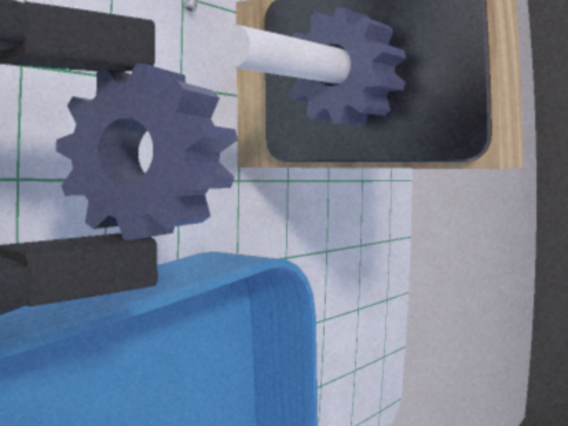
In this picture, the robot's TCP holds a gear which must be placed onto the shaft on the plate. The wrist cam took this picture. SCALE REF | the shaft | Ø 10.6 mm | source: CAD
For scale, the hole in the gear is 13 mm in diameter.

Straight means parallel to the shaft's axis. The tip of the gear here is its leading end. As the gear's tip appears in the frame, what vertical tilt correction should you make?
Tip tilted up
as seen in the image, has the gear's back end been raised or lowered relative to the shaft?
it's been raised.
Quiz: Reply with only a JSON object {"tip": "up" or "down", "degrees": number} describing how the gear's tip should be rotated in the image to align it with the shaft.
{"tip": "up", "degrees": 4}
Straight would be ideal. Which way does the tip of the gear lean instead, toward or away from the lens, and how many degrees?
Away from the lens, 16°
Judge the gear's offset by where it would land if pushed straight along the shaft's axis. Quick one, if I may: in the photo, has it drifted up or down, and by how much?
Down, 26.1 mm
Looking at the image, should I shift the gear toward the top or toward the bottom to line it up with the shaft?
Shift it toward the top of the image.
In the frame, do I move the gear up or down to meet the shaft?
up
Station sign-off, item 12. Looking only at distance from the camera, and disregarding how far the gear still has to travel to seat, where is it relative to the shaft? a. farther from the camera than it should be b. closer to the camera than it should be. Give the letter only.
b
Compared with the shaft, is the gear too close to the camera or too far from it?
Too close
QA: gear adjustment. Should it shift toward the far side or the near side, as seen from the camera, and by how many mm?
Far side, 3.5 mm
